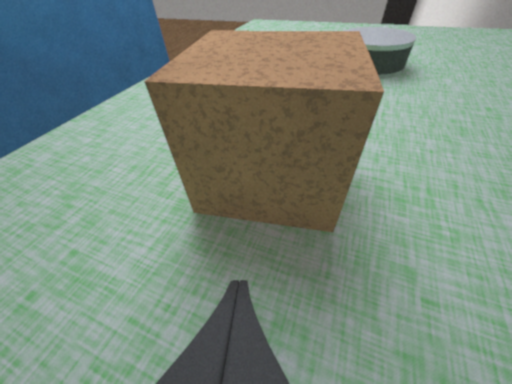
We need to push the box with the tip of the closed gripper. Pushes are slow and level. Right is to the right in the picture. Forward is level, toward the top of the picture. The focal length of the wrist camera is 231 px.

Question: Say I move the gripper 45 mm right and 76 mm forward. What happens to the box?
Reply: It slides, and turns counterclockwise by about 35° (seen from above).

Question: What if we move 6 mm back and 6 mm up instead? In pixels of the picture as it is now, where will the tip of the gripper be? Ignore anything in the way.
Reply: (237, 293)

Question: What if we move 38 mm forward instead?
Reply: (243, 213)

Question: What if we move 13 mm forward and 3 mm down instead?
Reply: (241, 258)
